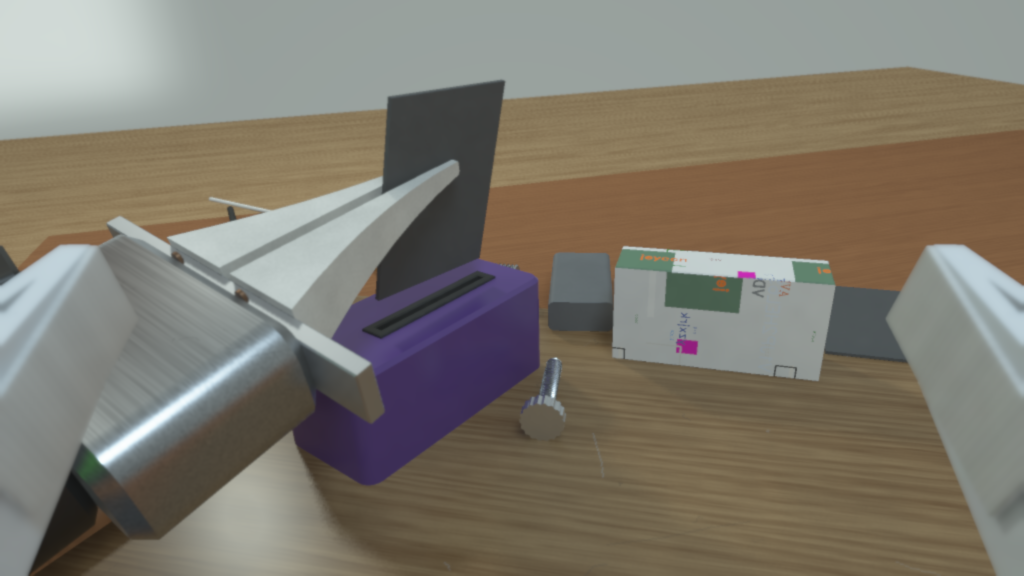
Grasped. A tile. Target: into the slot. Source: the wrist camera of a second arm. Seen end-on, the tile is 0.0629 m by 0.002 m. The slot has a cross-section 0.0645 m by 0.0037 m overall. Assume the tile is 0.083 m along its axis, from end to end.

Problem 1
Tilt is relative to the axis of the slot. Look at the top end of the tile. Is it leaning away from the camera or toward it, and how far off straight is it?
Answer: Toward the camera, 6.7 degrees
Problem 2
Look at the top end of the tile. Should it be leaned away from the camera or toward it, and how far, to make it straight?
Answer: Away from the camera, 6.7 degrees
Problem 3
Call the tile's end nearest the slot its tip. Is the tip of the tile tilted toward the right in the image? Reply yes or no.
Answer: no
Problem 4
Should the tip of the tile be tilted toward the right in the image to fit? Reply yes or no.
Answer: yes
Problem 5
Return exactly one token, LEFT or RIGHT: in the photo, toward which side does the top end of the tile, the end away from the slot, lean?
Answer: RIGHT
